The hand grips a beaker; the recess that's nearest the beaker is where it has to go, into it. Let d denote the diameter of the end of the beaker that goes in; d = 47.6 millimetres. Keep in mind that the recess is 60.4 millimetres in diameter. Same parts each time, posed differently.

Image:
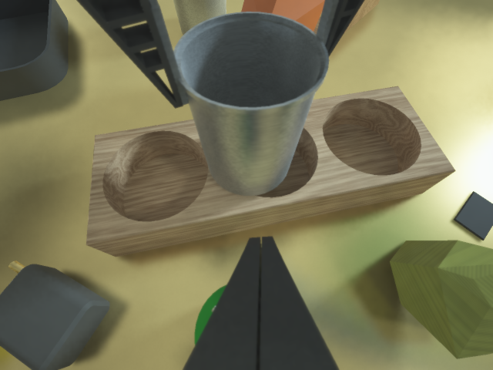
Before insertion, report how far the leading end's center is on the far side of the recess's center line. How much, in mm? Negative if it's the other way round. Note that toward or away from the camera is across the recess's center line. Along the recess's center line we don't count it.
-7.5
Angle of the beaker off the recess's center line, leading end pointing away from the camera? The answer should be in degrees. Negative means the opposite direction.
-2
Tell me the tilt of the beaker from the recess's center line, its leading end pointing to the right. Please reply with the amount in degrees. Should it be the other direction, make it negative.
0
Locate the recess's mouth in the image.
[267, 151]
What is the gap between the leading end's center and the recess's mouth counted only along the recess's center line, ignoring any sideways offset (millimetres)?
1.7

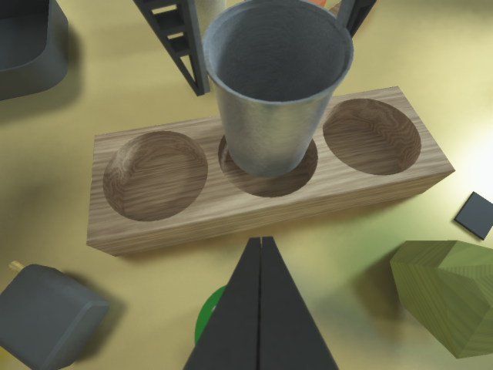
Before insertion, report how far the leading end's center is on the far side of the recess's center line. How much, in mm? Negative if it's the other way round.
5.8
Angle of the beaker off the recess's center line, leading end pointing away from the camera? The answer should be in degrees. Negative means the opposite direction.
4
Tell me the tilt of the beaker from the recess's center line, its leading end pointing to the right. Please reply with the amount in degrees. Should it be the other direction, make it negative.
0
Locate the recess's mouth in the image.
[267, 151]
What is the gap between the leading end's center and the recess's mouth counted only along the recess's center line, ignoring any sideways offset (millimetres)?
2.0

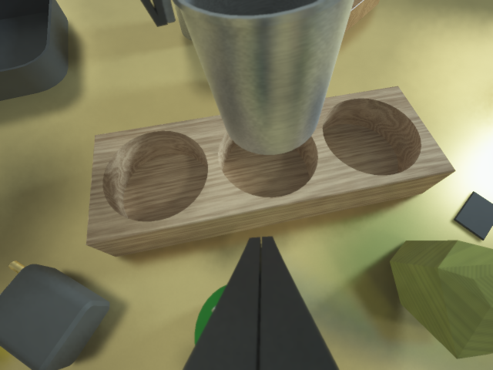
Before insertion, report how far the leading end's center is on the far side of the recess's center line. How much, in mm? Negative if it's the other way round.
2.8
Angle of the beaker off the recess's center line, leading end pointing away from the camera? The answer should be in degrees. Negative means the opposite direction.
4
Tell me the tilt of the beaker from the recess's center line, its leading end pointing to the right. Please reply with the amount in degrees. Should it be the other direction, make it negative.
6
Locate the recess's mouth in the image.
[267, 151]
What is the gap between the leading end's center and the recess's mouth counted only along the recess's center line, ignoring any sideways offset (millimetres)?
29.3

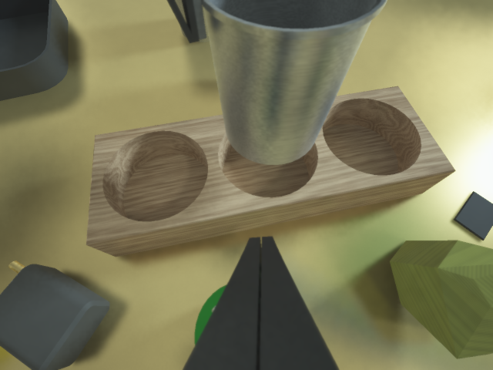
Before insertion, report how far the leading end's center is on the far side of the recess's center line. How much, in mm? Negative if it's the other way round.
0.0
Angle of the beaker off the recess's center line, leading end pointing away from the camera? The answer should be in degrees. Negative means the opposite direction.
0
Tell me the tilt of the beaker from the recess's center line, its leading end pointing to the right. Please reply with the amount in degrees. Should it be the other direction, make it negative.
0
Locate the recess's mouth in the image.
[267, 151]
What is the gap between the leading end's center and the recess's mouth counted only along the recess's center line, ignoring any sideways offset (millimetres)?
23.8

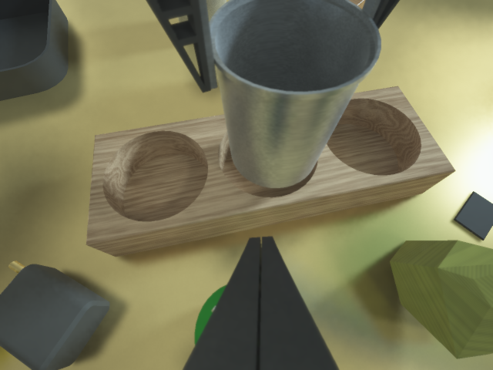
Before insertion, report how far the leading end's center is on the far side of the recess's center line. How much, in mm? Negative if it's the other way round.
-5.3
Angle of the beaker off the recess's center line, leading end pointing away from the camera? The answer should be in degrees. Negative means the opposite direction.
0
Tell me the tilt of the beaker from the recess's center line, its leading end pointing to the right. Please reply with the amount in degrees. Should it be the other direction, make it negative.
0
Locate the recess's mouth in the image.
[267, 151]
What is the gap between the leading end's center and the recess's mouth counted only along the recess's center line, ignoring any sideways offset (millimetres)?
10.5

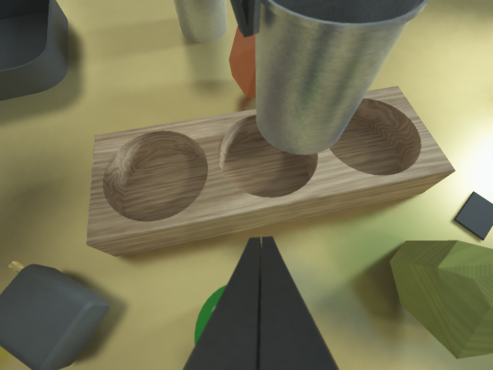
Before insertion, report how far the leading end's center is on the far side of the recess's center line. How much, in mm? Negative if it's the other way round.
11.6
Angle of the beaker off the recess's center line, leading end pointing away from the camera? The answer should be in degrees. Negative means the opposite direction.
0
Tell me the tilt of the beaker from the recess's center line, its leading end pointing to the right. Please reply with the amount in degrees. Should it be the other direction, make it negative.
0
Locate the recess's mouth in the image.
[267, 151]
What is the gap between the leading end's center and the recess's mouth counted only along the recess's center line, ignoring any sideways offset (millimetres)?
20.2

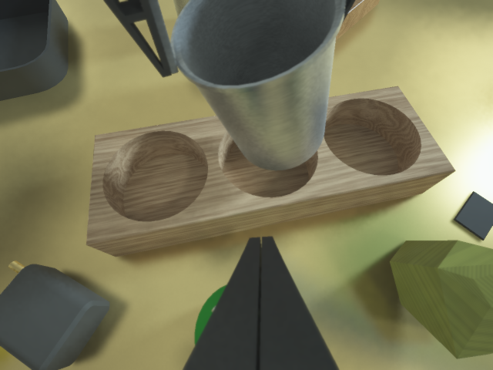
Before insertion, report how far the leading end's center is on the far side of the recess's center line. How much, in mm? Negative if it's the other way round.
3.4
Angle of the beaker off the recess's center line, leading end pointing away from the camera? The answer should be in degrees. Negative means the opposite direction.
8
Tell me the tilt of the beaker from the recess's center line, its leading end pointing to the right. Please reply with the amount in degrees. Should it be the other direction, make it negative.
13
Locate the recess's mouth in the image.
[267, 151]
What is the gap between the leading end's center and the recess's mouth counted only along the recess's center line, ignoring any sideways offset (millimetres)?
16.7
